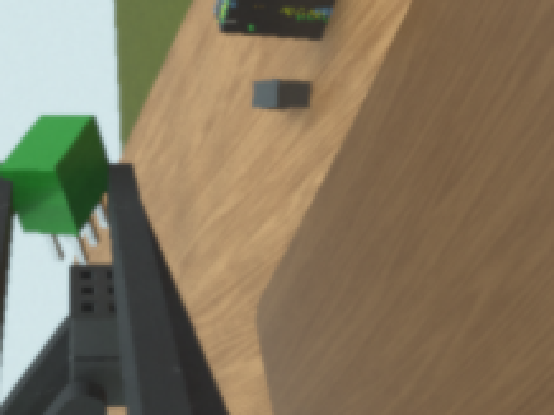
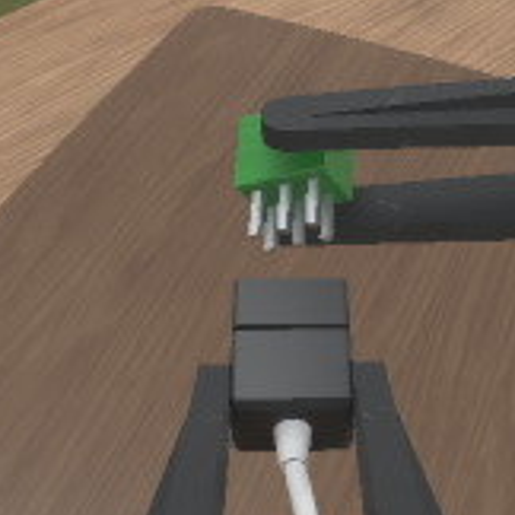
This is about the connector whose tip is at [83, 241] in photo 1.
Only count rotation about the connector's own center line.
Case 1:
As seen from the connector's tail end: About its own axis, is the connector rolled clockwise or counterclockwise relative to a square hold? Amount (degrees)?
clockwise, 26°
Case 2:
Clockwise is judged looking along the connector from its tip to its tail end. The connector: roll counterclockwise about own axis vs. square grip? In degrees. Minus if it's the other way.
26
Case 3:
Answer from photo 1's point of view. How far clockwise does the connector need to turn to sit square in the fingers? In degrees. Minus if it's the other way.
-26
